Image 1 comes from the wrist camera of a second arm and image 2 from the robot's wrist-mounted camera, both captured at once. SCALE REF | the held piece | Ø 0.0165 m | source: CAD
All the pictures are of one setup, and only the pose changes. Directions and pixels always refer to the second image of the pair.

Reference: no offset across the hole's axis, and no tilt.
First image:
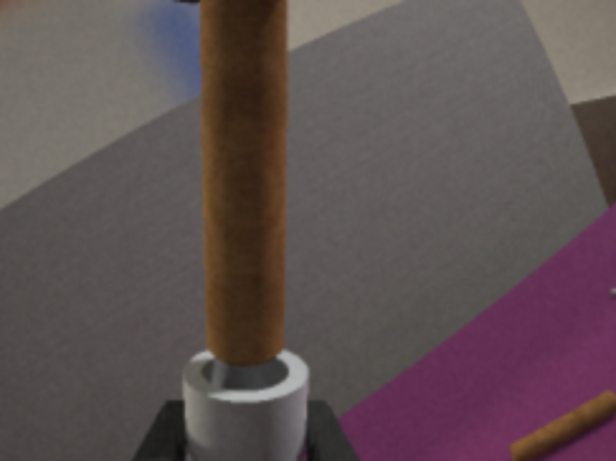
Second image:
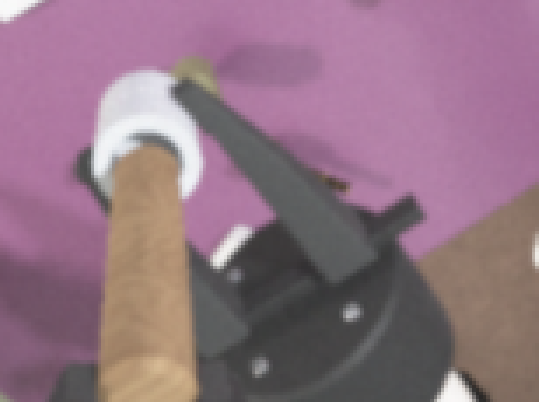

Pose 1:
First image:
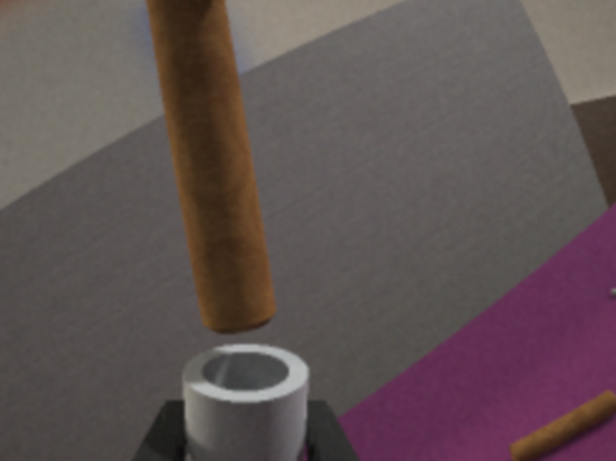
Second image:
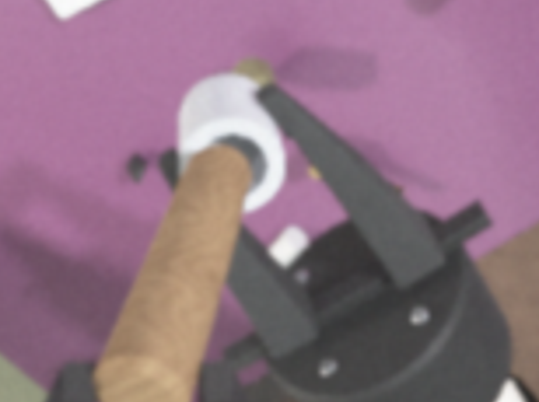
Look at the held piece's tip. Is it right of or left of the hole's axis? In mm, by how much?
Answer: Left, 3 mm
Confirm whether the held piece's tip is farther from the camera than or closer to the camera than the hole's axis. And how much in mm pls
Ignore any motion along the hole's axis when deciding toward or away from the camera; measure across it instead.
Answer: Closer, 4 mm
